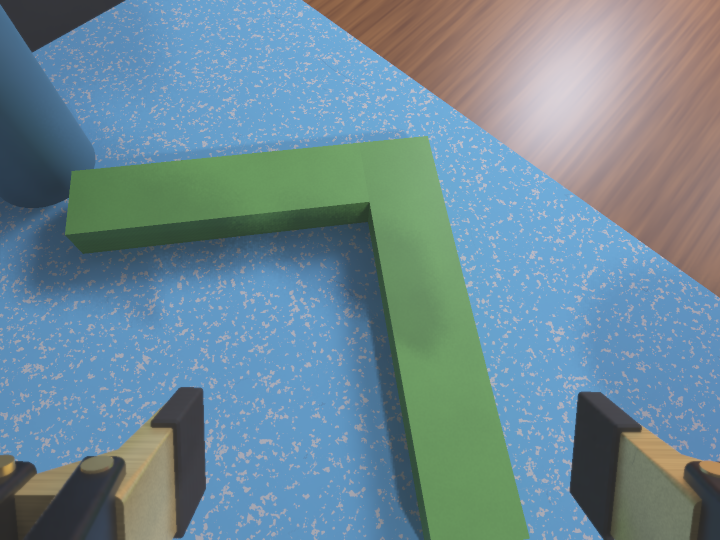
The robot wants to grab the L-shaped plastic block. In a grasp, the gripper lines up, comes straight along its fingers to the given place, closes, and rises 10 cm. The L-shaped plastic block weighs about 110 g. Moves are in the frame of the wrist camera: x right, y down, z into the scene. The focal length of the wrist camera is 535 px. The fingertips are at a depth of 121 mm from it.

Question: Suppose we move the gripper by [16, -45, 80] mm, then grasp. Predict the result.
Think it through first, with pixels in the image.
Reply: Open fingertips: [311, 252] and [531, 256]
Their height above the table: 18 mm
Way in: clear.
The fingers overlap it by 4 mm from their tips.
Width at the pads: 30 mm
Once gripped, the pads press on it about 10° from head-on.
Weight: about 110 g
Center of mass: [334, 261]
The pads can hold that.
Answer: It's held firmly, and lifts cleanly.
